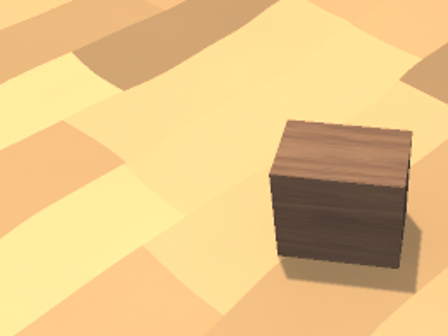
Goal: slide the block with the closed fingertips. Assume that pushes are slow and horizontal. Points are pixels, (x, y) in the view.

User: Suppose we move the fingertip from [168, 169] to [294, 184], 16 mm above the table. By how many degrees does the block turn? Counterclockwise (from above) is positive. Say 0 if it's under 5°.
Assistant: 0
